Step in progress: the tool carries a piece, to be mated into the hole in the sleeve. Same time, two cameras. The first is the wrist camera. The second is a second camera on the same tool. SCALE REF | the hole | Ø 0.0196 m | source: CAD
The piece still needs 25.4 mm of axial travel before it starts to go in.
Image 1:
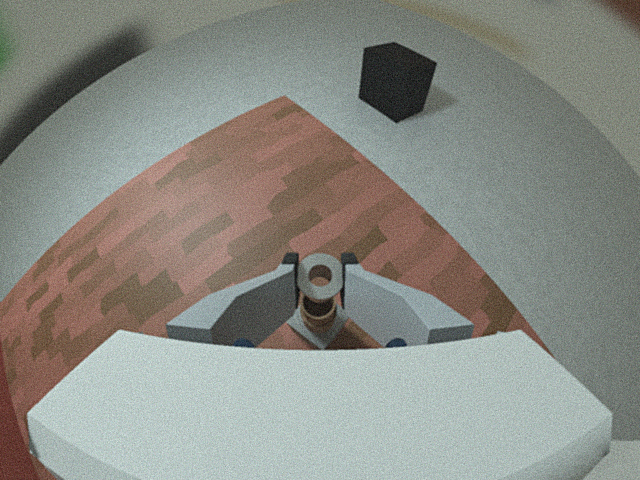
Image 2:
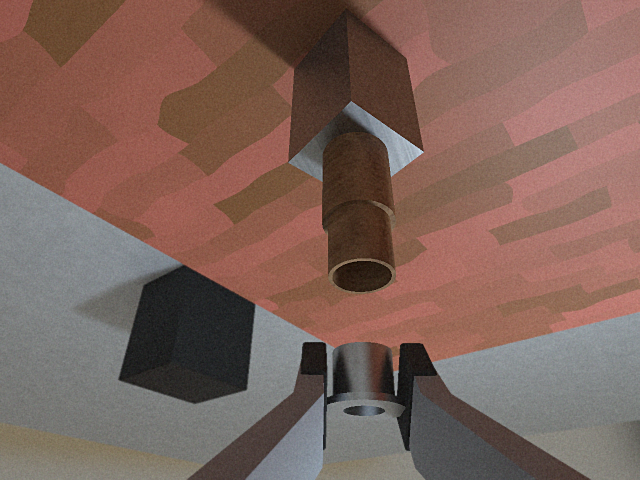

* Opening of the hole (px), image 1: (318, 301)
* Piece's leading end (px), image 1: (319, 287)
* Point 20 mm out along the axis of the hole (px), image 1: (318, 293)
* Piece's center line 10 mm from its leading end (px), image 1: (320, 280)
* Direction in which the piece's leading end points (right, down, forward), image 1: [-0.01, 0.50, 0.87]
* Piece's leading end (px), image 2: (362, 352)
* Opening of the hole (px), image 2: (361, 277)
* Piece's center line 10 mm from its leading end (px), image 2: (363, 386)
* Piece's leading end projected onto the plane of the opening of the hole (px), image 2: (358, 280)
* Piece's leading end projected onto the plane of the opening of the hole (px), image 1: (319, 298)

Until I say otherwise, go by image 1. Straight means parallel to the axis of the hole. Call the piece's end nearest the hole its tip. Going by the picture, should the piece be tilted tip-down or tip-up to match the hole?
tip-up

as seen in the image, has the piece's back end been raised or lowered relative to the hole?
it's been raised.

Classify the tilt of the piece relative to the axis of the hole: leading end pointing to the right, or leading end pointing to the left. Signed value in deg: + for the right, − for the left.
-1

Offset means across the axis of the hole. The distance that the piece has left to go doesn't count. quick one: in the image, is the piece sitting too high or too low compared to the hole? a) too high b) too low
a

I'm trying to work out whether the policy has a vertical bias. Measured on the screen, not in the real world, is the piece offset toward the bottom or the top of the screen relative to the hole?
Top

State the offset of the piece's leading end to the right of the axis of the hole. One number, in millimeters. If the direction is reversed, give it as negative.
1.0

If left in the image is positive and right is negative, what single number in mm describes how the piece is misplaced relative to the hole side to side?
-1.0 mm
